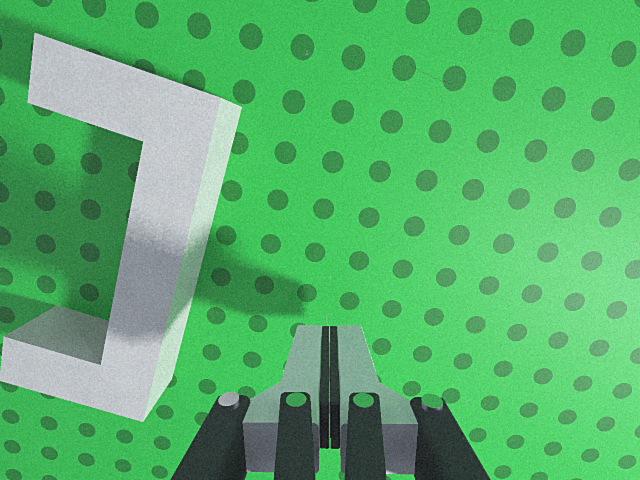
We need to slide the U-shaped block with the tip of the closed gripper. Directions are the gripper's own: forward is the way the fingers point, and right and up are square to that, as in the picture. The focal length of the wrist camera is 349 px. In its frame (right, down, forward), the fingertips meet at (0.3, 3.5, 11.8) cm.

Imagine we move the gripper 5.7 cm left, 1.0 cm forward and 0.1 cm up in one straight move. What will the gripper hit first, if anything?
The U-shaped block

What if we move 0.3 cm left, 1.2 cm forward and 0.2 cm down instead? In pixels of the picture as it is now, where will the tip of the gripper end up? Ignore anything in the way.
(321, 330)

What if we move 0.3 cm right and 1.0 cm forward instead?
(337, 327)

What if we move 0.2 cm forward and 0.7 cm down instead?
(329, 357)
